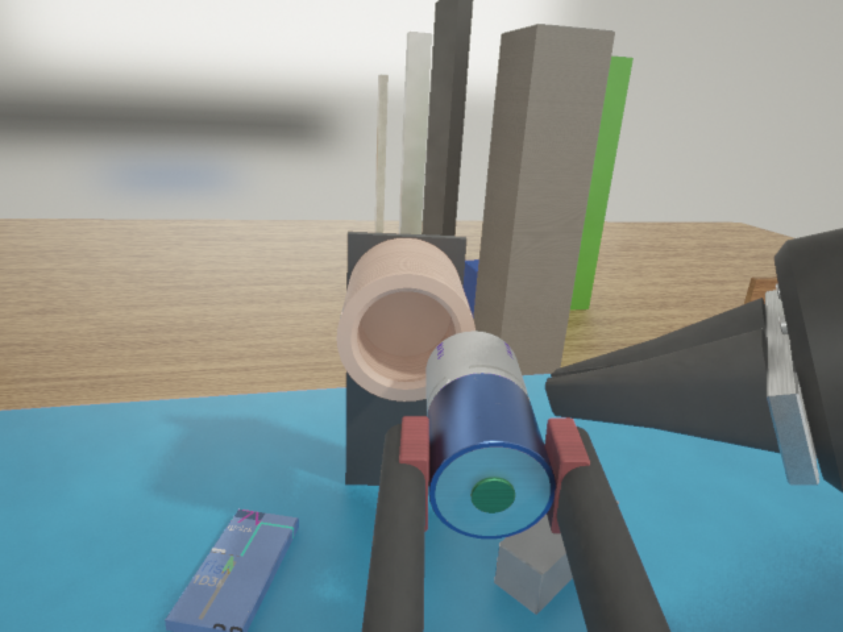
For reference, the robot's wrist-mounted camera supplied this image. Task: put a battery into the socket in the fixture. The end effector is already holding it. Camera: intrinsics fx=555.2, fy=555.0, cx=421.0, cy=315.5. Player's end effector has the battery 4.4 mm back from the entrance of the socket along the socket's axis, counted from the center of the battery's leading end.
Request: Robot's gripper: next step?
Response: Tilt the battery's back end 3° right and 3° closer to the camera, pivoting on its tip. Move the battery 21.2 mm left and 14.2 mm closer to the camera. Then guide it straight in.
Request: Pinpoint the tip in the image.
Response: (471, 371)
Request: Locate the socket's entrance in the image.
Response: (406, 340)
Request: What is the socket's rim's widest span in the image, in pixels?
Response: 100
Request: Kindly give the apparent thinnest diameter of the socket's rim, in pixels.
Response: 91
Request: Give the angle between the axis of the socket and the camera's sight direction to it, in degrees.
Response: 24
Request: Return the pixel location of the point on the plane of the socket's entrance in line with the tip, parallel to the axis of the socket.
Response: (470, 366)
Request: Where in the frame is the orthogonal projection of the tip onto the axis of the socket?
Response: (406, 345)
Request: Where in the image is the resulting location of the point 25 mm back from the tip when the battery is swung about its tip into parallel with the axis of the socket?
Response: (481, 408)
